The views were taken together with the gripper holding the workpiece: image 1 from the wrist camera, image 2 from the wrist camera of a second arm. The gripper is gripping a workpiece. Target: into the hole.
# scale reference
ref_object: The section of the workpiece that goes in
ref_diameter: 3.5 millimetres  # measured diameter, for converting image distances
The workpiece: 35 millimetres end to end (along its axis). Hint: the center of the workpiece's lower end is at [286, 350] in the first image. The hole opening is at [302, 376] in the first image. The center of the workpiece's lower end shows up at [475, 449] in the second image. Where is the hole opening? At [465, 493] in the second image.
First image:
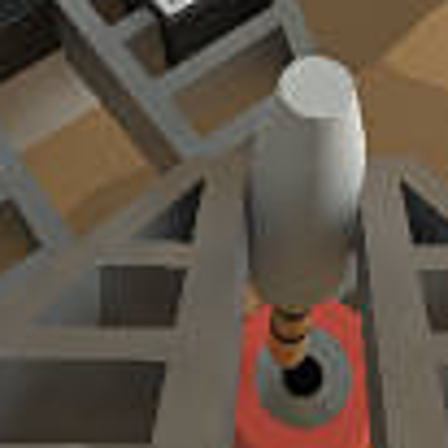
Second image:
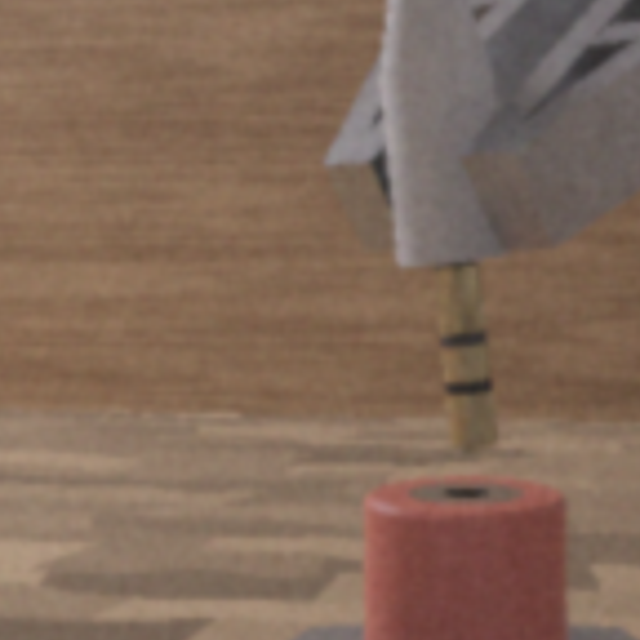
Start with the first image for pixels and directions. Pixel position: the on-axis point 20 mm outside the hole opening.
[303, 263]

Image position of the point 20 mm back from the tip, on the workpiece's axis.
[302, 213]

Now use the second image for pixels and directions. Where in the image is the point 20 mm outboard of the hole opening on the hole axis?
[465, 226]

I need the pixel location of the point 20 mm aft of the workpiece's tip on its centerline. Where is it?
[447, 181]

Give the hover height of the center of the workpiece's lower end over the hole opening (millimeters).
3

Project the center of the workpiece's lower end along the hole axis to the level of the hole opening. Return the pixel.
[475, 497]

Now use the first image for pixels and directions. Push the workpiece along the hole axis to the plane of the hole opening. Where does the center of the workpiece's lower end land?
[286, 367]

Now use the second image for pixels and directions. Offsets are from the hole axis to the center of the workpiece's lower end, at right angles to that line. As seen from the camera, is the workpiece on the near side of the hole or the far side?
near

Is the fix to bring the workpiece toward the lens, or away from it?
Away from the lens, 1 mm.

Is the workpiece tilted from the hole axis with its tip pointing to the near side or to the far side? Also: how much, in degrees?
1 degree to the far side

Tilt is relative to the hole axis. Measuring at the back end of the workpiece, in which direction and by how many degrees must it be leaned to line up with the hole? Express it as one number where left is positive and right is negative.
-6°

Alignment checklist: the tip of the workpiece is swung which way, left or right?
right
